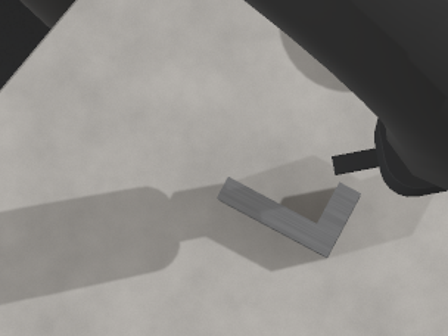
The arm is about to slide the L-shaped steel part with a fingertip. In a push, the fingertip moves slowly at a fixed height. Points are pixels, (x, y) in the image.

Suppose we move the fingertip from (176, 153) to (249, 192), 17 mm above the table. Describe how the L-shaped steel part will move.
It slides along with almost no turn.
